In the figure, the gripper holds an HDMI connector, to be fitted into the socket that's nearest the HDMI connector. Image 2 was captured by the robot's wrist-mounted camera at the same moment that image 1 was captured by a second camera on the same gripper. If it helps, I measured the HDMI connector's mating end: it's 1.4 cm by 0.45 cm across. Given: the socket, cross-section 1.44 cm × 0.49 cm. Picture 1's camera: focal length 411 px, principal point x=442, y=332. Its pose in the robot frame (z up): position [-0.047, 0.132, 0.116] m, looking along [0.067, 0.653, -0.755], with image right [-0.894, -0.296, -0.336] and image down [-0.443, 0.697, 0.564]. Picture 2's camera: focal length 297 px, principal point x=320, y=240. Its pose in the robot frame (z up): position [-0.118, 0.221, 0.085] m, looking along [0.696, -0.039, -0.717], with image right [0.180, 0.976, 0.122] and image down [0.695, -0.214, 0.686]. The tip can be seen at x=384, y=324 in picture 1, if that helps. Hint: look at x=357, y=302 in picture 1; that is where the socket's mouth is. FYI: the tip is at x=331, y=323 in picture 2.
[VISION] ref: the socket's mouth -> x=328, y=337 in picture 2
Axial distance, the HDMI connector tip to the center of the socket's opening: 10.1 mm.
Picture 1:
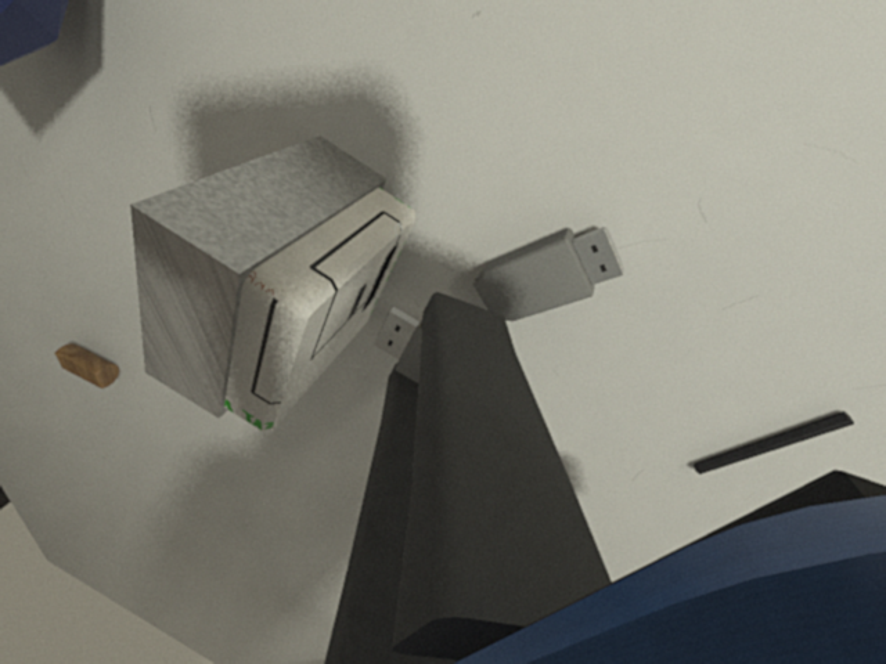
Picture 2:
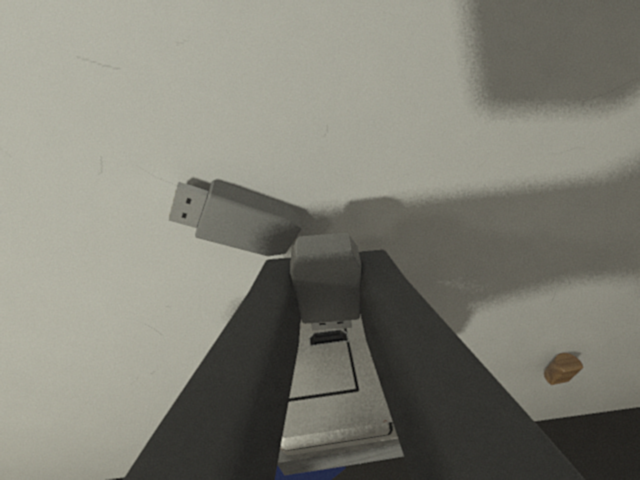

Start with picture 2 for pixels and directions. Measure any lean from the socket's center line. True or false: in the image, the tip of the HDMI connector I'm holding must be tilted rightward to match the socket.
False
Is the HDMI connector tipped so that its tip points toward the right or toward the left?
Its tip points toward the right.
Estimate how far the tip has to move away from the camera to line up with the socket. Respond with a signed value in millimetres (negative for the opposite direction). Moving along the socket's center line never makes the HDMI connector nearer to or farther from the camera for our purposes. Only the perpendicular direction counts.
0
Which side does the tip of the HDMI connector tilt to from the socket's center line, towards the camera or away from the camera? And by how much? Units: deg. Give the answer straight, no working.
0°
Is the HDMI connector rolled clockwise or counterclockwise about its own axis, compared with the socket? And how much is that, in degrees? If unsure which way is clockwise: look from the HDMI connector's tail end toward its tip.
Clockwise, 5°
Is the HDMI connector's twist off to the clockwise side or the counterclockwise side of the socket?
clockwise
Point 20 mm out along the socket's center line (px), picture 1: x=415, y=339
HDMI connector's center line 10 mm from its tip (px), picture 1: x=413, y=341
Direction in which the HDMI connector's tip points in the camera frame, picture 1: [-0.86, -0.51, 0.00]
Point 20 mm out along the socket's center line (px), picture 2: x=327, y=307
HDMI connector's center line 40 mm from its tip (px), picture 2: x=323, y=245
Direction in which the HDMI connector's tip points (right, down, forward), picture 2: [0.08, 0.71, 0.70]
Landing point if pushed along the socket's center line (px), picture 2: x=331, y=337
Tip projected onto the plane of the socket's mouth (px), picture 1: x=355, y=305
